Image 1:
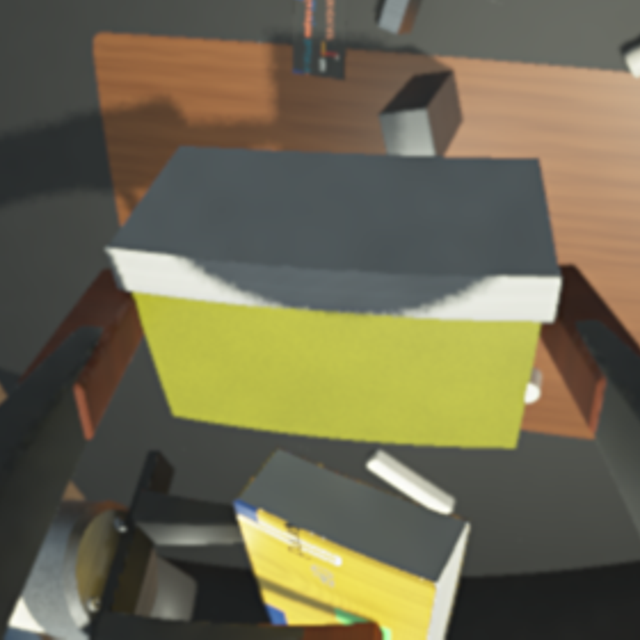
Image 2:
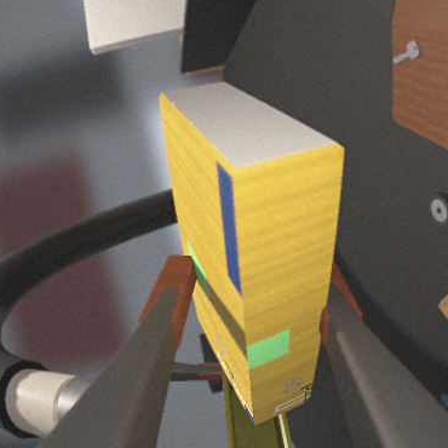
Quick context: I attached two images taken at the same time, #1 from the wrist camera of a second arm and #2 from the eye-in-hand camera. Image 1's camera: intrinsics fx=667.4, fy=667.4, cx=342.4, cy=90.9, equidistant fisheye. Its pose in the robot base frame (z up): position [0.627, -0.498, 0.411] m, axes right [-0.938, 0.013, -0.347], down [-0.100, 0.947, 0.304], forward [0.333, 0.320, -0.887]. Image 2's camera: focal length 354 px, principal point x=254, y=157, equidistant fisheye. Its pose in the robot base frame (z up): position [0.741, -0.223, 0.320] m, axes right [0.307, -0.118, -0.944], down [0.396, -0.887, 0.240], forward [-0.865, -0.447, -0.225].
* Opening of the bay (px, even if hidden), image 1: x=350, y=379
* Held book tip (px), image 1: x=349, y=513
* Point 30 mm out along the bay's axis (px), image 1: x=355, y=459
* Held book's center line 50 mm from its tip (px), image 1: x=354, y=588
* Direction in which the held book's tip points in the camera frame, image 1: [-0.04, -0.92, -0.40]
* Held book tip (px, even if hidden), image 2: x=247, y=358
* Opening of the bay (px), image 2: x=254, y=406
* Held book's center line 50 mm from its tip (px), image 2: x=240, y=272
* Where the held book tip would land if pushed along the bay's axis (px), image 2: x=250, y=410
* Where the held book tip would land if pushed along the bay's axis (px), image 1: x=337, y=386
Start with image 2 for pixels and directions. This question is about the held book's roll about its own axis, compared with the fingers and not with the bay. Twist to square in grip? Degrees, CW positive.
+24°
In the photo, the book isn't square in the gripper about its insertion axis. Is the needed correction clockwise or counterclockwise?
Clockwise
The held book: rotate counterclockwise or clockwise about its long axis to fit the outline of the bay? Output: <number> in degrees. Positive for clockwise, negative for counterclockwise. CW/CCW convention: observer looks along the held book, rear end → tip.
19
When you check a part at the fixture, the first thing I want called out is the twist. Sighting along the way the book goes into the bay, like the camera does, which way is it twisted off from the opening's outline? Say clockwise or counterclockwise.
counterclockwise
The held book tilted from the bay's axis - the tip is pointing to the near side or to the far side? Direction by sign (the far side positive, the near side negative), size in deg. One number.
1
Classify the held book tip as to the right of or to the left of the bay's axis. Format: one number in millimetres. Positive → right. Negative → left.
-2.1
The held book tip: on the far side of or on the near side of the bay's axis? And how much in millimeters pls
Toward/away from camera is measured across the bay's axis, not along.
Near side, 2.4 mm
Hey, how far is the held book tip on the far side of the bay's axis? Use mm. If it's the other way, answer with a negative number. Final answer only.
-2.4
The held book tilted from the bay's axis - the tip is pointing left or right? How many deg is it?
Right, 1°
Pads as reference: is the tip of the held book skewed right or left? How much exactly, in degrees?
Right, 1°
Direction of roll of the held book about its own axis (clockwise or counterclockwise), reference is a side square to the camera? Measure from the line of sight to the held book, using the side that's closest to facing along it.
Counterclockwise
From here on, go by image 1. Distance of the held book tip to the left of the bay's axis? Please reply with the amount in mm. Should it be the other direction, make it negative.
2.6
